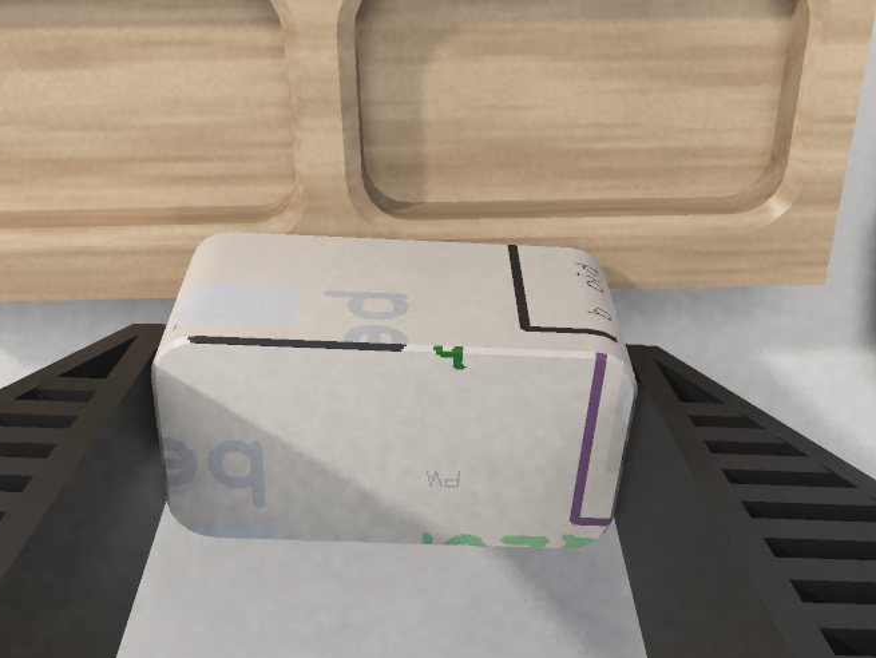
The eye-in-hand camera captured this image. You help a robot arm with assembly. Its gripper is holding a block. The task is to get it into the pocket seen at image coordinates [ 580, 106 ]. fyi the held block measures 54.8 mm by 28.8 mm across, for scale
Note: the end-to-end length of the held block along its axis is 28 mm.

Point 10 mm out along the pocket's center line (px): [591, 128]
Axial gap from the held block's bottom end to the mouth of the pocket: 3 mm
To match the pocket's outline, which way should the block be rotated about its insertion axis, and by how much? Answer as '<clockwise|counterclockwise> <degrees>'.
counterclockwise 4
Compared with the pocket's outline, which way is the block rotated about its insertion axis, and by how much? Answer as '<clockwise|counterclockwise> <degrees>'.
clockwise 4
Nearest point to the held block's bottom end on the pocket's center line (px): [583, 112]
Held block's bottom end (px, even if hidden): [398, 335]
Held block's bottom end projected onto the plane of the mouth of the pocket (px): [398, 326]
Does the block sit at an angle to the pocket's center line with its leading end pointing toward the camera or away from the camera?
Toward
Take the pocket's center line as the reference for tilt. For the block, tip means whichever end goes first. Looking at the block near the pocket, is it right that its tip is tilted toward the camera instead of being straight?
Yes
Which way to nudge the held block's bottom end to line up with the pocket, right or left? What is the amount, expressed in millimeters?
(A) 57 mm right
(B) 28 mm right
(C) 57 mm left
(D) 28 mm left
B
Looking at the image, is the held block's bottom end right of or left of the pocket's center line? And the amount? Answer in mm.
Left, 28 mm
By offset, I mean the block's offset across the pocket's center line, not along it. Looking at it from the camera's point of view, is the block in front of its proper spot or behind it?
behind
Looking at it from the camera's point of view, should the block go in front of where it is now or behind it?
front
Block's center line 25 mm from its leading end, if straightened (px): [395, 426]
